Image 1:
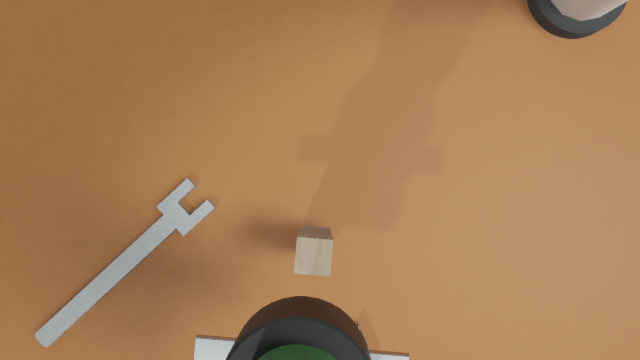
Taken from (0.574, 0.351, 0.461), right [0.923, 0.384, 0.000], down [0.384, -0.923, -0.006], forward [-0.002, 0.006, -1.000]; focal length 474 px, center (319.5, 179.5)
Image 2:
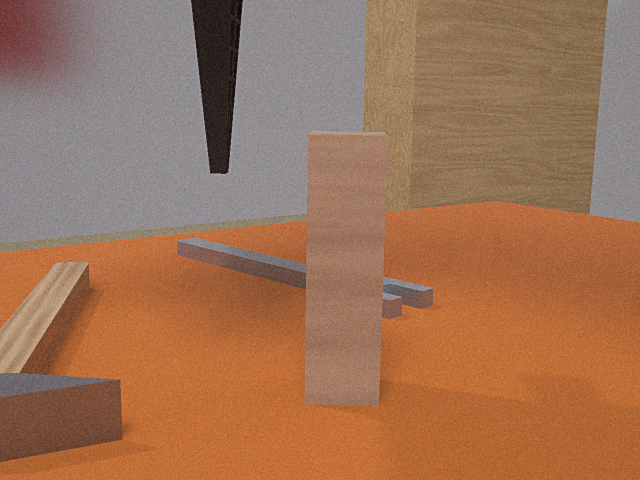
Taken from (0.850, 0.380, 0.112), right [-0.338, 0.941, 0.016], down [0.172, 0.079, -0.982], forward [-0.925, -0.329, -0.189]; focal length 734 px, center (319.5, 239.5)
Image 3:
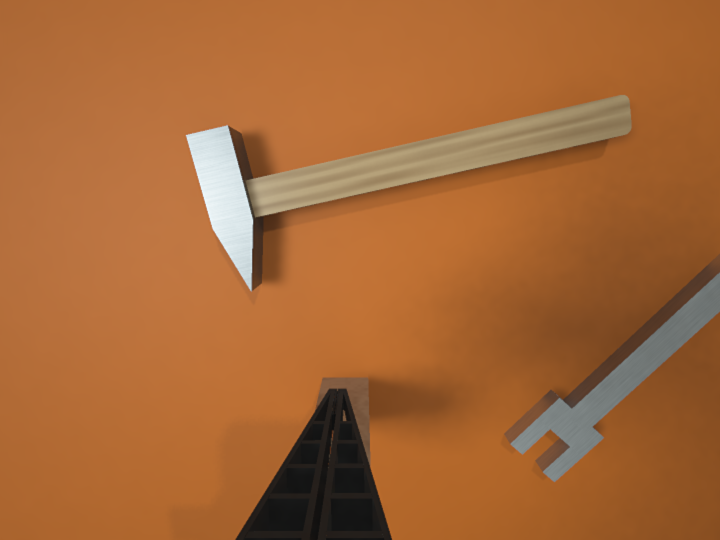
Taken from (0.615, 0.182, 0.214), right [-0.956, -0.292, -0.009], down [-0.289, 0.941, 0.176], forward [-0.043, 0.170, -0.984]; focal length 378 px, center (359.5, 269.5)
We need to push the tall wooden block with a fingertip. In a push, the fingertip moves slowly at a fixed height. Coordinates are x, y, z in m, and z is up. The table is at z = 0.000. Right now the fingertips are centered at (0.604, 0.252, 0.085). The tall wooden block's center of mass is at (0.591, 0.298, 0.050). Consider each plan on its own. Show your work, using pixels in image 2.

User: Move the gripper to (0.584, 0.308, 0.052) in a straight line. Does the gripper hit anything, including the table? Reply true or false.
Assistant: Path of the gripper's tip: (219, 172) to (374, 258)
Height above the table: 0.085 m to 0.052 m
After 0.034 m, a finger hits the tall wooden block at (311, 132).
Answer: true

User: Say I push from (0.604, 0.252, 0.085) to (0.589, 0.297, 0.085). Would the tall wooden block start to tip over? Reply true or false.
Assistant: Center of mass: (344, 266)
Path: (219, 172) to (346, 175)
The push is 0.085 m up, and the edge of the base is 0.014 m past the center of mass.
Tipping takes table friction over about 0.2, and most tables have more.
Answer: true
